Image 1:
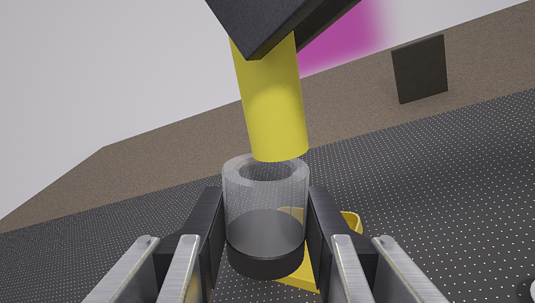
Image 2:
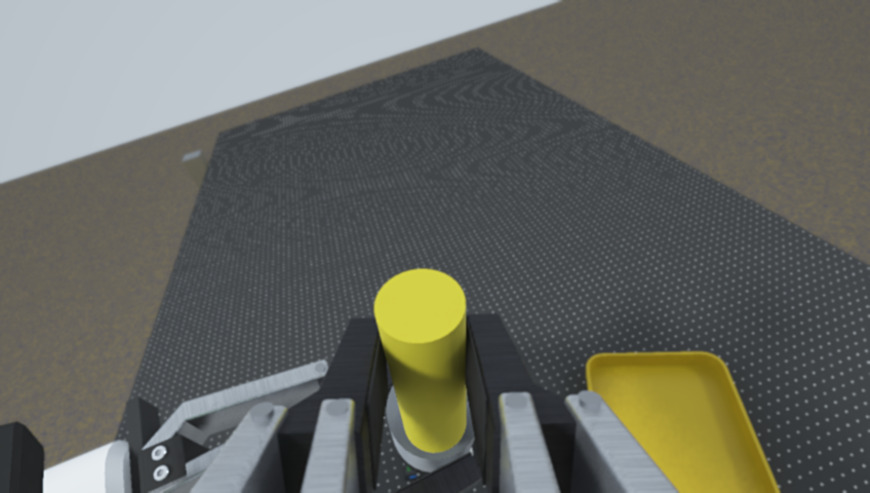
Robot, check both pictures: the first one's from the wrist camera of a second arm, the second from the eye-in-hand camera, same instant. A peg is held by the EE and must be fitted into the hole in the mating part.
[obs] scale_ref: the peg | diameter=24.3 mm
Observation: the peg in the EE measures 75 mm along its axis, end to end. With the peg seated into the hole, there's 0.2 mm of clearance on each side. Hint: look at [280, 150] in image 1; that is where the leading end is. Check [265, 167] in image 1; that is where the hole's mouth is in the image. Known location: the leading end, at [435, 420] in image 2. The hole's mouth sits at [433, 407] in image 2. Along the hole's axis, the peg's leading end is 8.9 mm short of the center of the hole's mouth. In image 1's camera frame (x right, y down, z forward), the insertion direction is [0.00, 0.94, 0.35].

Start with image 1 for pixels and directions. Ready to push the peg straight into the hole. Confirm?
Not yet. Tilt the peg's back end 10 degrees to the right, pivoting on its leading end. Move the peg 7 mm to the left and 2 mm away from the viewer. Then guide it straight in.
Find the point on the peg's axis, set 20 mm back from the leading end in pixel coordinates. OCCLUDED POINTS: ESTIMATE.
[272, 105]
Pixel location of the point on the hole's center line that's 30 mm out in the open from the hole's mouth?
[265, 100]
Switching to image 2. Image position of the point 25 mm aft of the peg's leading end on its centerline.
[431, 390]
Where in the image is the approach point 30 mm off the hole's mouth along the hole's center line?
[434, 384]
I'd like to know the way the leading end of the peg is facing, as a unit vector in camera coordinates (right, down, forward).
[0.06, 0.70, 0.71]
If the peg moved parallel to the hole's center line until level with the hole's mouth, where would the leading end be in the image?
[434, 425]
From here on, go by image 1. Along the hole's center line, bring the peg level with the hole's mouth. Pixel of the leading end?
[280, 169]
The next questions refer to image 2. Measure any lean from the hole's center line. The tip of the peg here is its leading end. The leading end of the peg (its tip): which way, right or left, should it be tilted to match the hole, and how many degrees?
Left, 3°
